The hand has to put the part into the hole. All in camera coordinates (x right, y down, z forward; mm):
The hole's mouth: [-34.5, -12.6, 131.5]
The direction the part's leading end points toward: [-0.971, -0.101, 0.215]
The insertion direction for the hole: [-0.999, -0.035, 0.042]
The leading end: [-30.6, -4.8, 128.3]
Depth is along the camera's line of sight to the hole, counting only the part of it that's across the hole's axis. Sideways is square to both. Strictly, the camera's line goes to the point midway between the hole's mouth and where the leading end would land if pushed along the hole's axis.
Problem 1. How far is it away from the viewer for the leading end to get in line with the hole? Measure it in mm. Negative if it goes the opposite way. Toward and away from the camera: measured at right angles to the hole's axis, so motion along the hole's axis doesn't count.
+3.4
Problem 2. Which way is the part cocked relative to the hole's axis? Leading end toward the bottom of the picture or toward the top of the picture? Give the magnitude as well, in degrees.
3° up
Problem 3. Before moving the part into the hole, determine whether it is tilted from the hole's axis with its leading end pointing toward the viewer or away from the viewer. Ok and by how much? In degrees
10° away
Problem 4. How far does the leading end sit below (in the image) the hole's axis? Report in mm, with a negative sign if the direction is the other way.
+7.4
